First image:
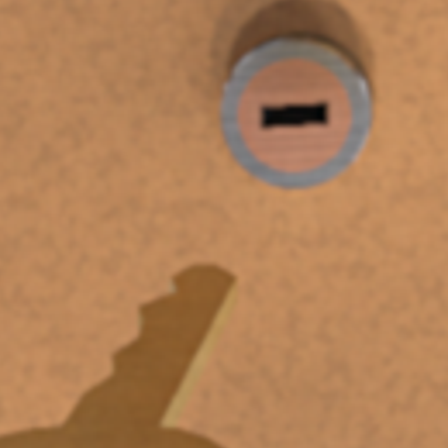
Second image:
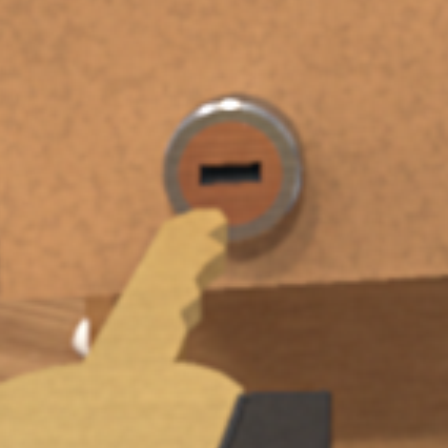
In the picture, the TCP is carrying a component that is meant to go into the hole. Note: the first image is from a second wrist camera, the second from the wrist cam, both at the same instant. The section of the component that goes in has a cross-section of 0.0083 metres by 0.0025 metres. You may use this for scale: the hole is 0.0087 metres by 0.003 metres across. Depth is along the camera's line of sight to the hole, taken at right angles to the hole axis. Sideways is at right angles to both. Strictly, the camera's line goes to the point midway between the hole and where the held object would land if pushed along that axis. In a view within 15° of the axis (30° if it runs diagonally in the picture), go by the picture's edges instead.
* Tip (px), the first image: (204, 276)
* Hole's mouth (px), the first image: (294, 115)
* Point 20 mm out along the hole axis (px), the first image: (263, 172)
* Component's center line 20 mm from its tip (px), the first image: (149, 372)
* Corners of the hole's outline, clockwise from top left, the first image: (259, 105), (328, 101), (329, 125), (260, 129)
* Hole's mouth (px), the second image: (230, 173)
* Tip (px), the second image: (208, 220)
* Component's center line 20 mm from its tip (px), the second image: (161, 311)
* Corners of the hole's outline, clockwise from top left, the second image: (198, 164), (261, 160), (262, 182), (199, 186)
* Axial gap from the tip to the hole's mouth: 30.0 mm
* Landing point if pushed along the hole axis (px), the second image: (261, 121)
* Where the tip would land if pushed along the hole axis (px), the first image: (260, 172)
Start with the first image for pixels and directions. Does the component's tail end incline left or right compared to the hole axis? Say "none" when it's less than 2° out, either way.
none
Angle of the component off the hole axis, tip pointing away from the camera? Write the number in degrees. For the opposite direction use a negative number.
-0.4
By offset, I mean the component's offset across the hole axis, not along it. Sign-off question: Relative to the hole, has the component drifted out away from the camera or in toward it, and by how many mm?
Out away from the camera, 8.4 mm
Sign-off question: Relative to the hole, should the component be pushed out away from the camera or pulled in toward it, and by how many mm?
In toward the camera, 8.4 mm
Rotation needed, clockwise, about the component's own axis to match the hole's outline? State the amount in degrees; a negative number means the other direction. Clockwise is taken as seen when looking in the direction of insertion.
-2.8
